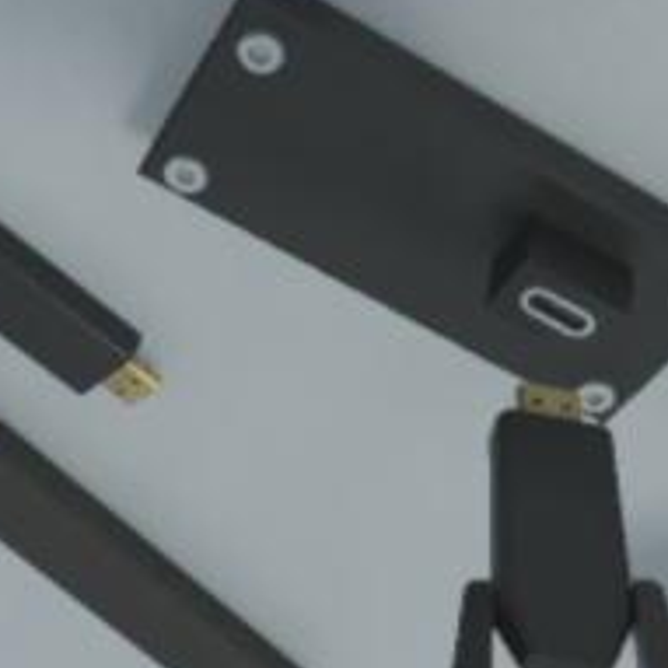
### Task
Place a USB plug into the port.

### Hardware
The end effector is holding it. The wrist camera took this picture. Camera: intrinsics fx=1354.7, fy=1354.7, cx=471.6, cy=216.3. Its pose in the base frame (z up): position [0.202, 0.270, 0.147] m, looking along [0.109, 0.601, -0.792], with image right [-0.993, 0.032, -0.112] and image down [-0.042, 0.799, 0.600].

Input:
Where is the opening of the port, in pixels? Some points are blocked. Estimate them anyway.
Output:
[557, 312]
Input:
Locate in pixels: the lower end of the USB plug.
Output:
[547, 393]
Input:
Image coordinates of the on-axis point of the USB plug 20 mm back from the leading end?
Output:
[556, 516]
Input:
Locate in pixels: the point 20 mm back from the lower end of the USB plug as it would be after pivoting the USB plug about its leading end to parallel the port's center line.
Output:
[535, 522]
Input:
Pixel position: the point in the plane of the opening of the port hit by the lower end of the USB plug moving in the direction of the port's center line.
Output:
[553, 336]
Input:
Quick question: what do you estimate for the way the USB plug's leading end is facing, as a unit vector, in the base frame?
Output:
[0.11, 0.05, -0.99]
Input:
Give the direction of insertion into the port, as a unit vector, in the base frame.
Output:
[0.00, 0.00, -1.00]
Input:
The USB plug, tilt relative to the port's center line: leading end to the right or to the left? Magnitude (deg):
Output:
6.3° left
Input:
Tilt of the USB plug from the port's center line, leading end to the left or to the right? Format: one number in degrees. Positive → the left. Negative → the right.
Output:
6.3
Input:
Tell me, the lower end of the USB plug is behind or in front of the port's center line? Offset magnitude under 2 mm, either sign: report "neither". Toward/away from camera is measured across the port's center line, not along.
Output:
Behind
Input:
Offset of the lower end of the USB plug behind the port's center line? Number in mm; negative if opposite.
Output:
4
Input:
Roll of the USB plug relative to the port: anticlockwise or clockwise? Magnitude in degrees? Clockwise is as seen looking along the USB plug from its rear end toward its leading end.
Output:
18.1° anticlockwise
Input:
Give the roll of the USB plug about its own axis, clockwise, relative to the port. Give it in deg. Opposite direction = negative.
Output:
-18.1
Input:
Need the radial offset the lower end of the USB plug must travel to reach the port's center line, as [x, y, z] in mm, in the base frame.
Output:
[-0.5, -4.1, 0.0]
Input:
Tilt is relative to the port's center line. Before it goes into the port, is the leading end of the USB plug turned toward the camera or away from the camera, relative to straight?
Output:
away
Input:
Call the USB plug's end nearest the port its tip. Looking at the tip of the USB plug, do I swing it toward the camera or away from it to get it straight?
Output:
Toward
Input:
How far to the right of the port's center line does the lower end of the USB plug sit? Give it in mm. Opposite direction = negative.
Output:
0
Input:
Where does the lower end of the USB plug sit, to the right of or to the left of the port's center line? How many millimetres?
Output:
0 mm
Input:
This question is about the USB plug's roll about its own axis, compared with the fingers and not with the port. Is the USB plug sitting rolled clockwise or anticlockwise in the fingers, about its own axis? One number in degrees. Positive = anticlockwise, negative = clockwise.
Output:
-14.0
